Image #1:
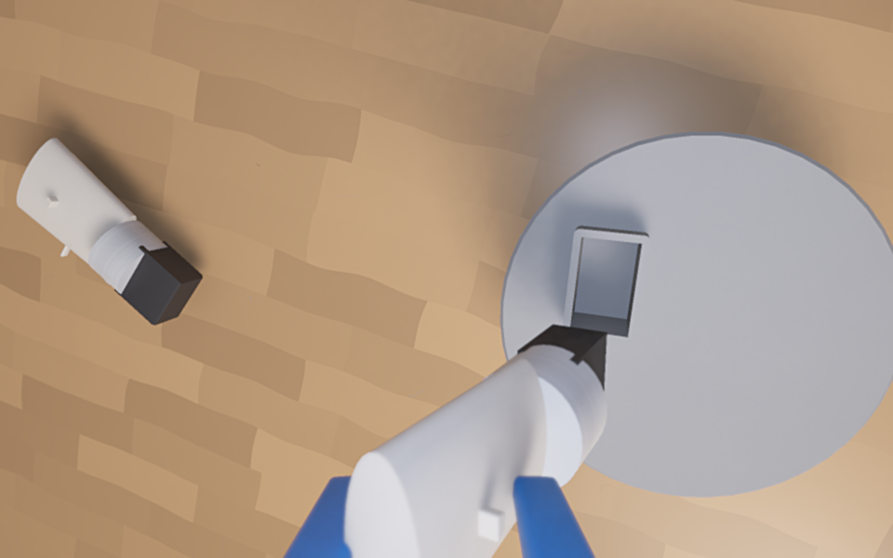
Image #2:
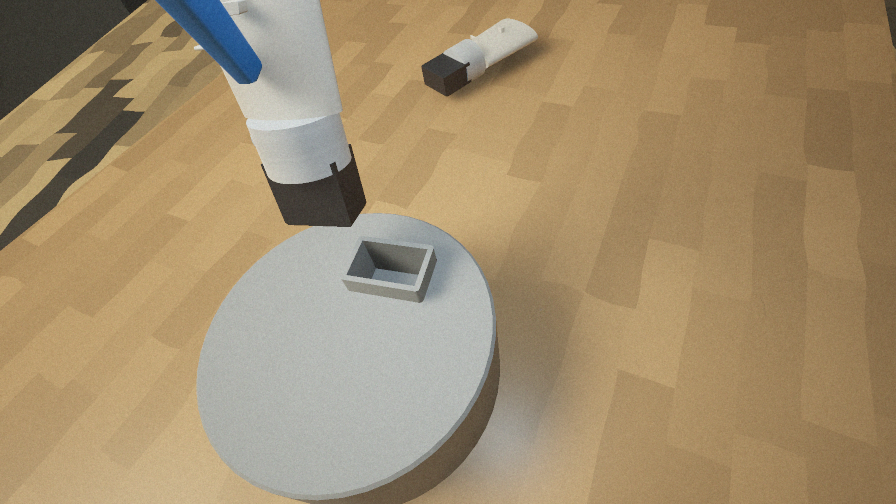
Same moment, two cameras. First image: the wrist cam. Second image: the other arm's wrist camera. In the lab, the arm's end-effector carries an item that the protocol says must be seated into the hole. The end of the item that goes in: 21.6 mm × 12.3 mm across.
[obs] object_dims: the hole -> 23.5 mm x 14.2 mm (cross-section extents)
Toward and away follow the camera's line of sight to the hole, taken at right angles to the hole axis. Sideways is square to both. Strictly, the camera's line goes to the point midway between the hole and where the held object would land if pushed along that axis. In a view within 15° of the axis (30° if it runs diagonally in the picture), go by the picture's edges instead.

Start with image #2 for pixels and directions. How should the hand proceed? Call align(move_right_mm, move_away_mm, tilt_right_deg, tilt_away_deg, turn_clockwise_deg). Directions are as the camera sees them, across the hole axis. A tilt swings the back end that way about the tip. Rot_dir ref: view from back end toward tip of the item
align(10.0, -13.4, -8, -13, 5)

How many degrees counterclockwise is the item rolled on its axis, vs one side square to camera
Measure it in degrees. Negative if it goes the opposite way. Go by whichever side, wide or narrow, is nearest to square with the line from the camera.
-35

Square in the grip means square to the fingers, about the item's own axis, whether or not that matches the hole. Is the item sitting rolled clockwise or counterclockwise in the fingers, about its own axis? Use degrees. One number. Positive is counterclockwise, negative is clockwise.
1

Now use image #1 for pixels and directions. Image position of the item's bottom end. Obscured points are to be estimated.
[579, 372]

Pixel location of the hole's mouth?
[604, 287]

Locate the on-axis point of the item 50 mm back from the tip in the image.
[471, 483]

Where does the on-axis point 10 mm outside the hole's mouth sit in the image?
[604, 297]

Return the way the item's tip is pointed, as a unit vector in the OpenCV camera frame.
[0.51, -0.22, 0.83]

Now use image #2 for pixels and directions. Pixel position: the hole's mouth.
[387, 262]

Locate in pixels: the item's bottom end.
[327, 215]

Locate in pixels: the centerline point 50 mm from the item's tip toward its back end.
[265, 35]

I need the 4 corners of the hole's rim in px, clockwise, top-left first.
[362, 240], [427, 249], [414, 286], [346, 275]

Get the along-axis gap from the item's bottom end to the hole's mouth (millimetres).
17 mm

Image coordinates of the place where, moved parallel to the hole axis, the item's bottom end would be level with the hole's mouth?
[345, 247]

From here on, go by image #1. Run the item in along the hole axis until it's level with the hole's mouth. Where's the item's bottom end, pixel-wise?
[583, 348]

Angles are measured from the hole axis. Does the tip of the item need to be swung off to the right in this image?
No.

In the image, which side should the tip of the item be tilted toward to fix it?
Left
